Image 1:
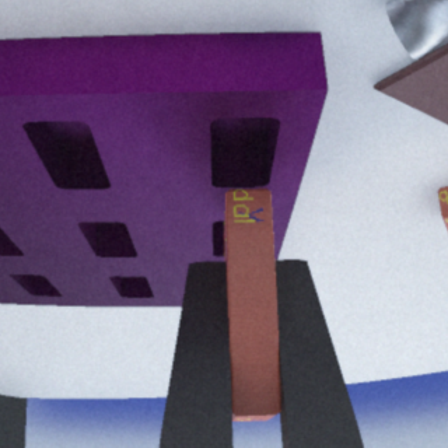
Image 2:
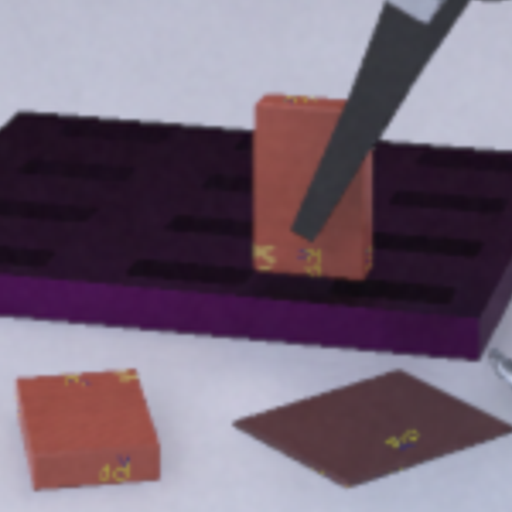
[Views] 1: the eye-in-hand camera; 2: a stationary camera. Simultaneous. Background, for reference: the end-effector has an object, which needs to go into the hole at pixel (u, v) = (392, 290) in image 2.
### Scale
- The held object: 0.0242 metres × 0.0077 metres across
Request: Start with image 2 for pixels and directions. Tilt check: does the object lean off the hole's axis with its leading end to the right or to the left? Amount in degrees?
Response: 0°
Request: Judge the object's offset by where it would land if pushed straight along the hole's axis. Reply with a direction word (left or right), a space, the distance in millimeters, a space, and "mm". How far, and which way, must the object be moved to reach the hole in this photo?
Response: right 17.1 mm
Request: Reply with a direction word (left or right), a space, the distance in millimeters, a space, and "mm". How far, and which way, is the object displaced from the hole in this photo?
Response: left 17.1 mm
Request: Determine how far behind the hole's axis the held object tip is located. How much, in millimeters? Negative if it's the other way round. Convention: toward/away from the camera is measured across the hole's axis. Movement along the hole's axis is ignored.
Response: 3.1
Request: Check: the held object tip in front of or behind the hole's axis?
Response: behind
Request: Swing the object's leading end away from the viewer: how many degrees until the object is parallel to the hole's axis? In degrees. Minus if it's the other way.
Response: 0
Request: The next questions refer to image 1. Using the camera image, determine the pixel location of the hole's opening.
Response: [242, 156]
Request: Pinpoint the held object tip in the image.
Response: [245, 211]
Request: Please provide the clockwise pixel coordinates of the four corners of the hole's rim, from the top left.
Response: [210, 118], [281, 117], [268, 186], [211, 188]
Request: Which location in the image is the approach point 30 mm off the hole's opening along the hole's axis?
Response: [249, 339]
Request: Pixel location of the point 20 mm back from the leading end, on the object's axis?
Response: [249, 317]
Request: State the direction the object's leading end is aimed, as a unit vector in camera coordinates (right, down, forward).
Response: [-0.01, -0.87, 0.49]
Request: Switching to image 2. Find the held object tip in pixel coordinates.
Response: [313, 270]
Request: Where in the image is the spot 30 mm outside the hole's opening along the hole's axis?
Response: [394, 157]
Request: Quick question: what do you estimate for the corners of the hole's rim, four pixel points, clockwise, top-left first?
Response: [337, 276], [459, 287], [449, 305], [325, 293]
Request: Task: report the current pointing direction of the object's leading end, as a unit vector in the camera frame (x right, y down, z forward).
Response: [-0.02, 0.97, 0.24]
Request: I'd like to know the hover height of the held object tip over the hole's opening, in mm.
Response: 3.3
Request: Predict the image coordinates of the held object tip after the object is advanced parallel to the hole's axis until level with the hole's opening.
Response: [313, 285]
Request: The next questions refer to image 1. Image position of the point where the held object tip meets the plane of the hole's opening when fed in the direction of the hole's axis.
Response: [244, 195]
